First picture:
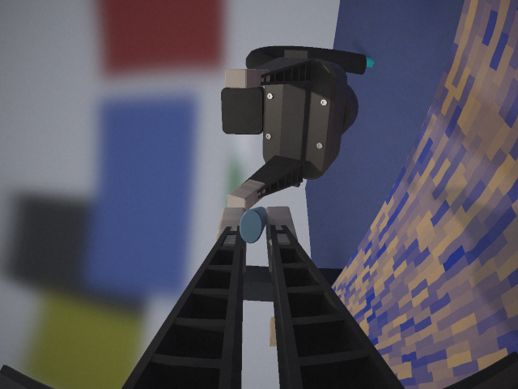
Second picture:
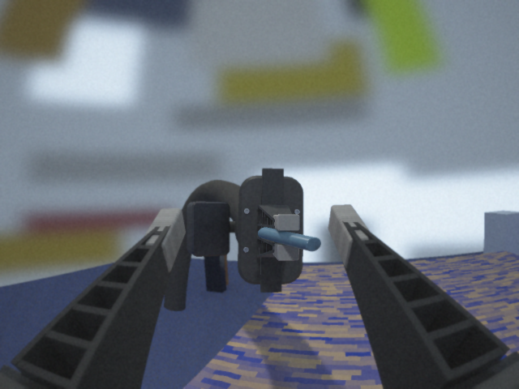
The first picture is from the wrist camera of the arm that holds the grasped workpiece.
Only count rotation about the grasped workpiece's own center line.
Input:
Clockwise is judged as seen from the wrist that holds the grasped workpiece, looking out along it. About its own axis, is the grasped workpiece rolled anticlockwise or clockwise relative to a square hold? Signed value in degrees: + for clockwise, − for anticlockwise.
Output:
+5

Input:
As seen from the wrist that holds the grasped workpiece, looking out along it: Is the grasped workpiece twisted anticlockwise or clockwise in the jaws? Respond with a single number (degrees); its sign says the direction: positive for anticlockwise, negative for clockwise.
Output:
-5
